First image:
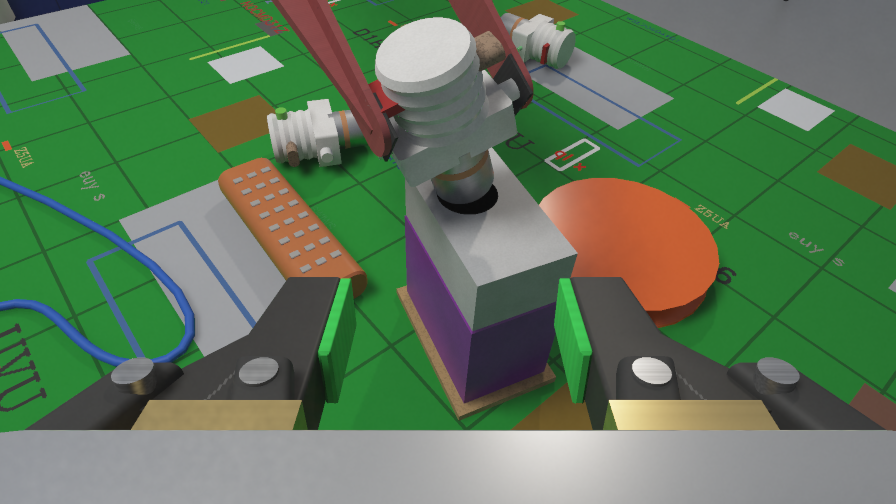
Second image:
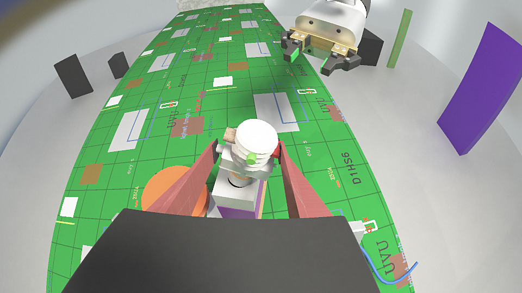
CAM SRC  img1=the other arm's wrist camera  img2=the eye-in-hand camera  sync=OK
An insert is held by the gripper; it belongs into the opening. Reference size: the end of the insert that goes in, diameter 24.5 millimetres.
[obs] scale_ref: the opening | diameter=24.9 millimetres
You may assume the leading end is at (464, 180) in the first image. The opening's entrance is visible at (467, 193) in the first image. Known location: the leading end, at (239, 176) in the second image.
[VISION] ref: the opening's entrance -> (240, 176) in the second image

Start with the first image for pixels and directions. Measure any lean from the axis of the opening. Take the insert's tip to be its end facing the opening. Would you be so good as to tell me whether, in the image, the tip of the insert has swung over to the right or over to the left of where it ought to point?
It has swung 14° over to the right.
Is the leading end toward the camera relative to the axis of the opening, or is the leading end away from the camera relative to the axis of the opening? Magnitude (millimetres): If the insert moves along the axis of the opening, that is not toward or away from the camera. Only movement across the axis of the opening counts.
Away, 2 mm
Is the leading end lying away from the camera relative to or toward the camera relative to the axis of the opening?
Away
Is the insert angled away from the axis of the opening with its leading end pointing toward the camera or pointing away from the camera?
Away
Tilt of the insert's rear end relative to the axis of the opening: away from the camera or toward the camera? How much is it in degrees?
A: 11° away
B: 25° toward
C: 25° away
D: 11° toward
D
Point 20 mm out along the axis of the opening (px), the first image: (470, 153)
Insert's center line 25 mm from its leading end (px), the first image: (450, 136)
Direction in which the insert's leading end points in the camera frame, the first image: [0.22, 0.54, 0.81]
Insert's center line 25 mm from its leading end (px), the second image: (246, 162)
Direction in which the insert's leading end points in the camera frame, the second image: [-0.31, 0.60, 0.74]
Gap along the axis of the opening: 5 mm
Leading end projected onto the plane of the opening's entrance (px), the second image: (240, 178)
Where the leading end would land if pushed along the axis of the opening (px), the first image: (463, 190)
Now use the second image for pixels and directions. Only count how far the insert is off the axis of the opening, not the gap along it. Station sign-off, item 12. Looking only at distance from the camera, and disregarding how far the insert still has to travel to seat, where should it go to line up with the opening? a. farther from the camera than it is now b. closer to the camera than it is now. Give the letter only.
a
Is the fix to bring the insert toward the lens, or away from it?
Away from the lens, 2 mm.
